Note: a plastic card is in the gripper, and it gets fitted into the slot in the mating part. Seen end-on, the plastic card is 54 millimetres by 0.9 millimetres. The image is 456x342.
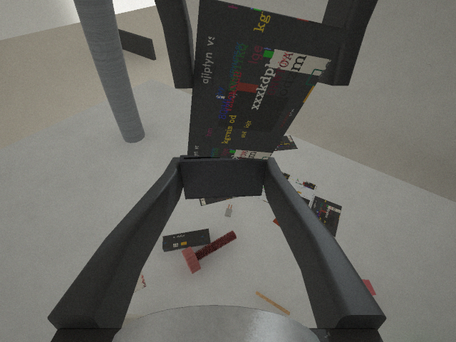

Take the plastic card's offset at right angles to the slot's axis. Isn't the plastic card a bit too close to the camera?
Yes

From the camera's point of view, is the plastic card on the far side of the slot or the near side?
The near side

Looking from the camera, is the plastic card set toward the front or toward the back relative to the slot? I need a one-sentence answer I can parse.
It is set toward the front.

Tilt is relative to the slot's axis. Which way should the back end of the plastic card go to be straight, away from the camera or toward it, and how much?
Away from the camera, 19.0 degrees.

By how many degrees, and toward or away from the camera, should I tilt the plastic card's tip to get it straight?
19.0 degrees, toward the camera.

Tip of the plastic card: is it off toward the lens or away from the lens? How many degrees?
Away from the lens, 19.0°

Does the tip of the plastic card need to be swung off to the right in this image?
Yes.

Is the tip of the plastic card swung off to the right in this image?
No.

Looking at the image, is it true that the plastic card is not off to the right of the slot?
No

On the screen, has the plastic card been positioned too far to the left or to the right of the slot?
It has been positioned too far to the right.
